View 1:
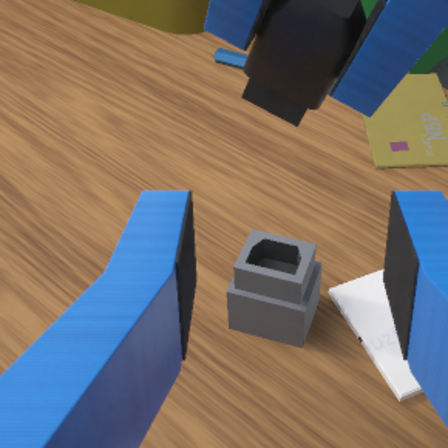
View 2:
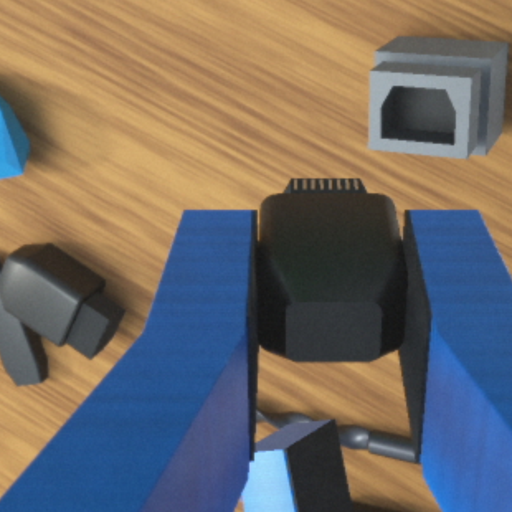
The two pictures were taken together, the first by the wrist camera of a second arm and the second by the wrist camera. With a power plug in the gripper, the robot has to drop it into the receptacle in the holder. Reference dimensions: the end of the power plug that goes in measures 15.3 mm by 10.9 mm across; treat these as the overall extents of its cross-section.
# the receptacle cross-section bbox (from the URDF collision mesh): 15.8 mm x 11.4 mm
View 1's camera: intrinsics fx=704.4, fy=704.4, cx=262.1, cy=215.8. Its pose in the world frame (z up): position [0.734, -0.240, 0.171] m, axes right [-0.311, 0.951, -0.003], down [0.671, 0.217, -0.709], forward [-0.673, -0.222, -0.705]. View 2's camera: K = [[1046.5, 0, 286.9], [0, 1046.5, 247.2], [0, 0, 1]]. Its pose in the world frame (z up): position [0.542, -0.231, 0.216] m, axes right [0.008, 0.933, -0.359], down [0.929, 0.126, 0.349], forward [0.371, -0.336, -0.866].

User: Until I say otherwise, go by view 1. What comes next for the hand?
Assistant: Swing the power plug's rear end 18 degrees left and 14 degrees away from the camera, pivoting on its tip. Shift the power plug 0.9 mm away from the camera. Then slide it straight in.
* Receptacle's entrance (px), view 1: (275, 255)
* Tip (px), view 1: (276, 98)
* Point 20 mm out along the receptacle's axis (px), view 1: (276, 208)
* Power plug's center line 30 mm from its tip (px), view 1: (321, 8)
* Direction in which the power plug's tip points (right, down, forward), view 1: [-0.29, 0.49, 0.82]
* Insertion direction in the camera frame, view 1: [0.00, 0.71, 0.71]
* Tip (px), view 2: (324, 209)
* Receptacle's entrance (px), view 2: (418, 114)
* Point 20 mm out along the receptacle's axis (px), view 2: (391, 140)
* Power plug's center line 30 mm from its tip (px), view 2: (331, 313)
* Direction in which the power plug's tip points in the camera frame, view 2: [0.00, -0.49, 0.87]
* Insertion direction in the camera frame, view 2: [0.36, -0.35, 0.87]
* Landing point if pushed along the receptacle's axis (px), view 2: (417, 119)
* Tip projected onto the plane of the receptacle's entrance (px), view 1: (274, 257)
